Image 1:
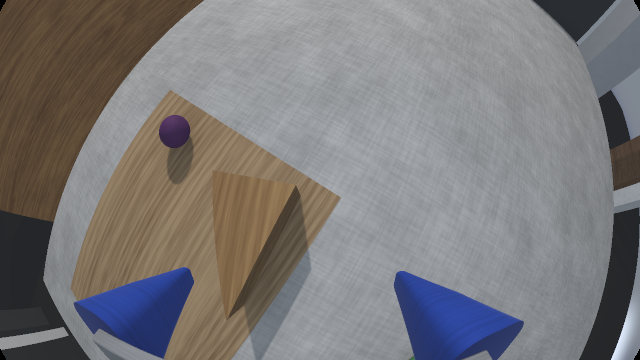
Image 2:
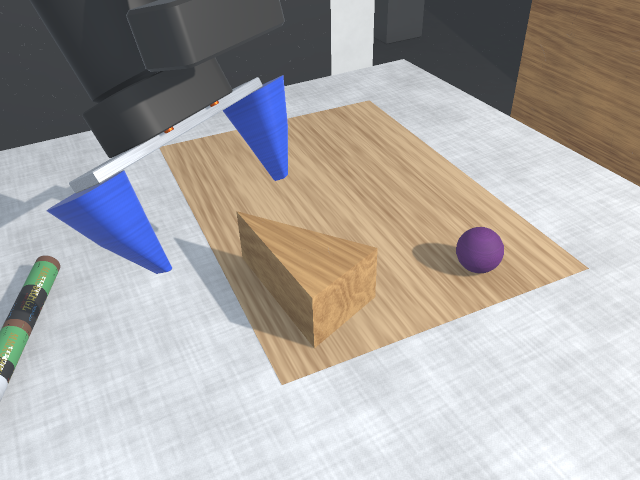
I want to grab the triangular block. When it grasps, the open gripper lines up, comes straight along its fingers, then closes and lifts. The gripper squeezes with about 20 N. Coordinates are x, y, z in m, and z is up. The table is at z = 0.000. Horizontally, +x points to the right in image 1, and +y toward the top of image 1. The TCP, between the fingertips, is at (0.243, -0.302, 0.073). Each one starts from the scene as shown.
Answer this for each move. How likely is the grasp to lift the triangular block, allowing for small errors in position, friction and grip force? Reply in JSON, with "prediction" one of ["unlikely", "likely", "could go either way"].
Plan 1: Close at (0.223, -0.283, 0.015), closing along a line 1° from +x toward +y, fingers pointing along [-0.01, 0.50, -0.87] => {"prediction": "likely"}
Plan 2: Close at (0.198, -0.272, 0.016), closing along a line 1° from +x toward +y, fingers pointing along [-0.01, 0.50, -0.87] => {"prediction": "likely"}
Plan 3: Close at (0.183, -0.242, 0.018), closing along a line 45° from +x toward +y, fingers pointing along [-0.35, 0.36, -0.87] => {"prediction": "unlikely"}
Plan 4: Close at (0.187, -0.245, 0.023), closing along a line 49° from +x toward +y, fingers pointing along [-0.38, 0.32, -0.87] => {"prediction": "unlikely"}
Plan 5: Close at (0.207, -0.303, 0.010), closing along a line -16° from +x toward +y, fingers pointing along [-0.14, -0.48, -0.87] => {"prediction": "likely"}
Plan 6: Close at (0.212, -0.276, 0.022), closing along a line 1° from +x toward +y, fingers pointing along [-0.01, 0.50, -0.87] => {"prediction": "likely"}
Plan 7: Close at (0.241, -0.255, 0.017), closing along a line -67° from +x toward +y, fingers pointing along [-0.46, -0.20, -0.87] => {"prediction": "could go either way"}
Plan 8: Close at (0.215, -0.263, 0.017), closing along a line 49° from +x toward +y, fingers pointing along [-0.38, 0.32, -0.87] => {"prediction": "unlikely"}
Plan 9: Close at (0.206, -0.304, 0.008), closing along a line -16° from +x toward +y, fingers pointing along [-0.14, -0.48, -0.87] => {"prediction": "likely"}
